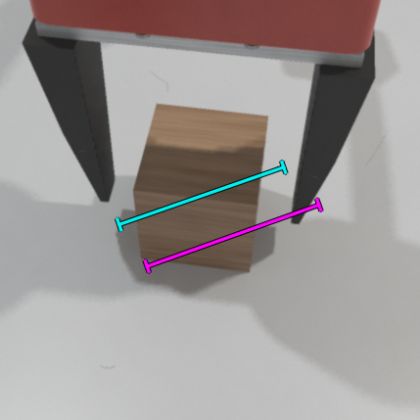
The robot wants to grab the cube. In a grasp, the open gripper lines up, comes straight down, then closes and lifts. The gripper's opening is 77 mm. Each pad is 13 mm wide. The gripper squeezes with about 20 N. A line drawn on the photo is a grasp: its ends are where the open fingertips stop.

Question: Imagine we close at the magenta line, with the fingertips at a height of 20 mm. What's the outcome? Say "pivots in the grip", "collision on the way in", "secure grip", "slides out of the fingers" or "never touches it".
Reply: slides out of the fingers
